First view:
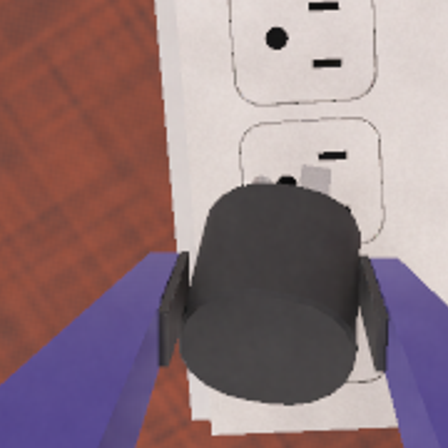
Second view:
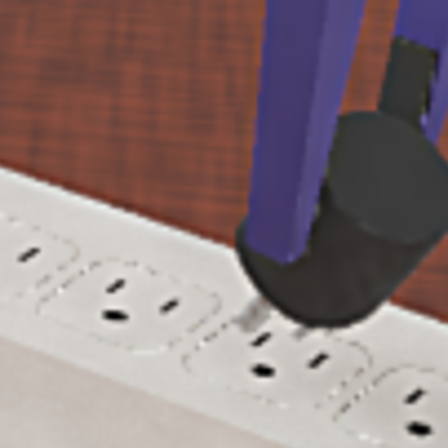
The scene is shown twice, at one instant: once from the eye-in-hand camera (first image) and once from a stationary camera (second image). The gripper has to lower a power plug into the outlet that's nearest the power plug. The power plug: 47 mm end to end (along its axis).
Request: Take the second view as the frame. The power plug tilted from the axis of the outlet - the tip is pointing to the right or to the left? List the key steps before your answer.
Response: Tip at [265, 317]
30 mm back along its center line: [341, 227]
If it were straight, that would be at [285, 182]
The difference has a component of 62.5 px to the right
At about 5.35 px/mm, that's 62.5 / 5.35 = 11.7 mm
Its tail end leans asin(11.7 / 30) = 23° that way, so its tip points to the left
=> Left

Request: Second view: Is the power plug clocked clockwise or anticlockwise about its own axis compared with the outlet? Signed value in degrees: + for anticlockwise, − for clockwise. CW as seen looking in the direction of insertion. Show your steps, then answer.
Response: Across its tip, its midline runs from [243, 289] to [286, 344]
Matched to the outlet, that would run from [238, 292] to [291, 341]
So it's rolled about 13° clockwise
=> -13

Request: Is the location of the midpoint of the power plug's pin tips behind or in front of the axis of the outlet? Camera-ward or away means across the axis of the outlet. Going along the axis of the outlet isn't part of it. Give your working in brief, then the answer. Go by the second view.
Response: Tip at [265, 317], outlet at [277, 359]
Gap along the axis ≈ 11.3 mm
Pushed straight in, it lands at [257, 366]
Its miss has a component of 9.4 px toward the viewer
Scale that way ≈ 2.45 px/mm
Offset = 9.4 / 2.45 = 3.8 mm
=> In front

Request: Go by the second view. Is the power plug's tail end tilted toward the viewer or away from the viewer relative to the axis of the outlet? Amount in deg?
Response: Toward, 18°
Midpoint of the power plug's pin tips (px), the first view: [289, 187]
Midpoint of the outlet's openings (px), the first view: [312, 184]
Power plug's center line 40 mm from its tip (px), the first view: [270, 322]
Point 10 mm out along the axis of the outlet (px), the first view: [312, 192]
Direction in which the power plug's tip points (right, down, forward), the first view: [0.11, -0.62, 0.78]
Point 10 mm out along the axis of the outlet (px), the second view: [283, 316]
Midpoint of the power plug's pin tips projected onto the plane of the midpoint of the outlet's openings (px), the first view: [290, 178]

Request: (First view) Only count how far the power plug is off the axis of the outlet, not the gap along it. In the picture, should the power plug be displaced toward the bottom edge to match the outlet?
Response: Yes

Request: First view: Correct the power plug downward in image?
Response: Yes
